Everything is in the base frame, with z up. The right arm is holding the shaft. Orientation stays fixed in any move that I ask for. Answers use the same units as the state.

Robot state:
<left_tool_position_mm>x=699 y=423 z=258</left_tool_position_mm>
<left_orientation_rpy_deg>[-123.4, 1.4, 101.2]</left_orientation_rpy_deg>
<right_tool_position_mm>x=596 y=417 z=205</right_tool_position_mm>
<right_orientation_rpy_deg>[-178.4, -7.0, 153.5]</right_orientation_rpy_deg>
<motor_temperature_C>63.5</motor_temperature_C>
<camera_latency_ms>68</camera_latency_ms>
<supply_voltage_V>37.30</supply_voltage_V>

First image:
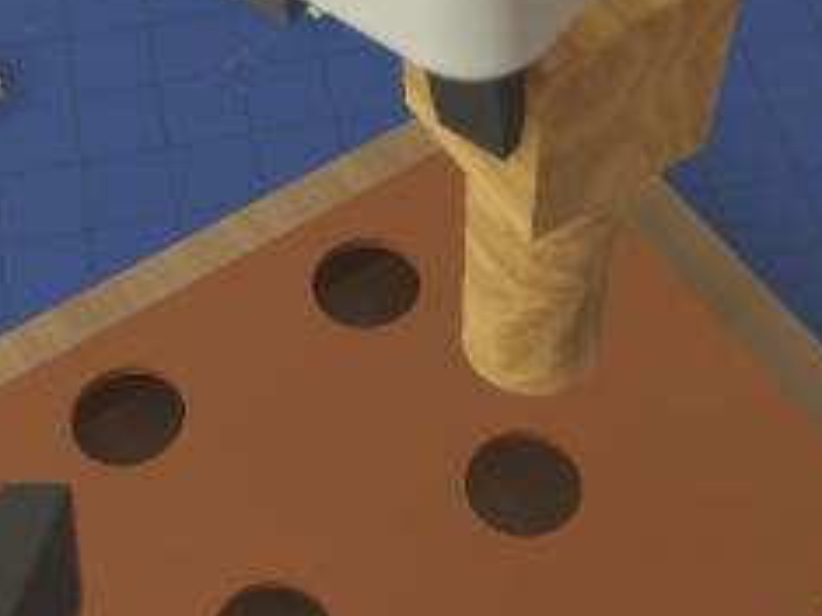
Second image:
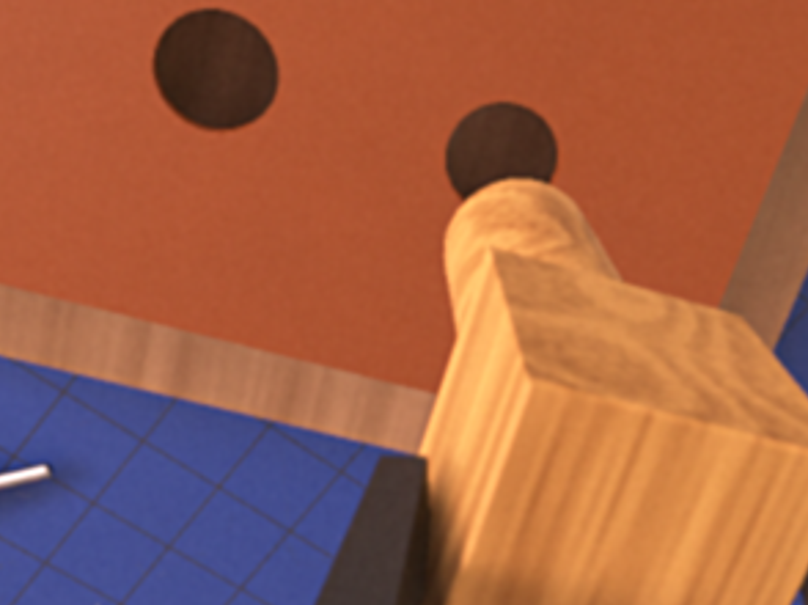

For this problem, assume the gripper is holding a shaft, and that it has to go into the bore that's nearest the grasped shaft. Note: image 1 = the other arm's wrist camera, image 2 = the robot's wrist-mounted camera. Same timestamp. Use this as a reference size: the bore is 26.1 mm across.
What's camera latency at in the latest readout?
68 ms
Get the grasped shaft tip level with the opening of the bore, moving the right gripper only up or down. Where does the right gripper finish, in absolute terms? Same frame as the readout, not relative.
x=596 y=417 z=140
